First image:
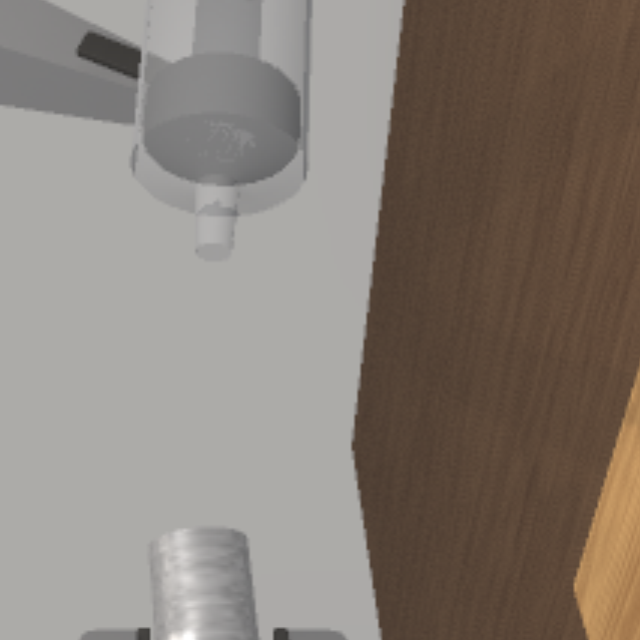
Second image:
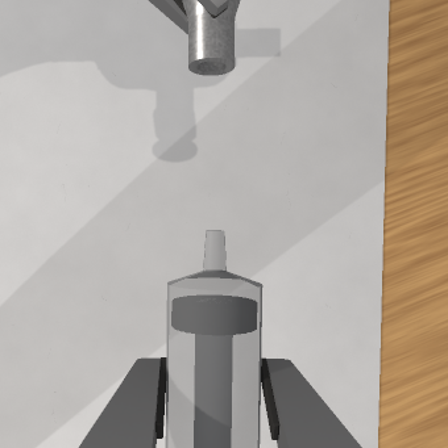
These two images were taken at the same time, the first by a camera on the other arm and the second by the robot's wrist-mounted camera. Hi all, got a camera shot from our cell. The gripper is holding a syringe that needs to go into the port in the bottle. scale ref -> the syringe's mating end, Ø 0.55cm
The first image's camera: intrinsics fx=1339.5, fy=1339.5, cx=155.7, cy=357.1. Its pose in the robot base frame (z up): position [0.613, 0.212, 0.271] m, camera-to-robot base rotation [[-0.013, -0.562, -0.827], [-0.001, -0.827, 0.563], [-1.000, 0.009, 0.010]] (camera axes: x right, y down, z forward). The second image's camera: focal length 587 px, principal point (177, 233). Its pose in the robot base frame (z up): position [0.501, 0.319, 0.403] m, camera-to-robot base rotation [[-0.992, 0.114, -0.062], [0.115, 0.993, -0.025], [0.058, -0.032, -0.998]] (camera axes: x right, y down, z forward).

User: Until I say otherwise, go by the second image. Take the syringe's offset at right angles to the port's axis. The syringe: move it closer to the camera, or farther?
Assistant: Closer

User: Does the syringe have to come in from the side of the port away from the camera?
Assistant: Yes

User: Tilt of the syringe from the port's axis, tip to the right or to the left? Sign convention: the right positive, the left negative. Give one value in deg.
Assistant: 1

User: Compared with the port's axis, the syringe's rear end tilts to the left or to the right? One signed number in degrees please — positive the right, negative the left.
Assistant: -1

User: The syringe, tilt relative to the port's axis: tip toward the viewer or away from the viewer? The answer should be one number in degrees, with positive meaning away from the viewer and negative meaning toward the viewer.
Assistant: -9

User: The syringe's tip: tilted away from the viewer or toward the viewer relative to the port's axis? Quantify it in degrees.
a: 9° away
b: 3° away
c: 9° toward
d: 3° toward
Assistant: c
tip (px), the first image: (213, 252)
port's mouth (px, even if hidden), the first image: (197, 544)
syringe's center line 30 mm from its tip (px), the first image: (225, 60)
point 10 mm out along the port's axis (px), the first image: (189, 460)
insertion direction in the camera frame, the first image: [0.08, 0.89, -0.45]
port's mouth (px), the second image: (211, 67)
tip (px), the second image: (215, 230)
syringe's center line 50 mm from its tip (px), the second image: (212, 437)
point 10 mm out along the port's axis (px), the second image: (211, 108)
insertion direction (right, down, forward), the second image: [0.01, -0.99, 0.11]
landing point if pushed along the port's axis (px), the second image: (215, 75)
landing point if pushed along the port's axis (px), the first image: (246, 545)

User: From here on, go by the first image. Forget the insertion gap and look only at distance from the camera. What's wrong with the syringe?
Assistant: Too far from the camera.

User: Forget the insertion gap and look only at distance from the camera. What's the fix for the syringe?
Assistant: Move it toward the camera.
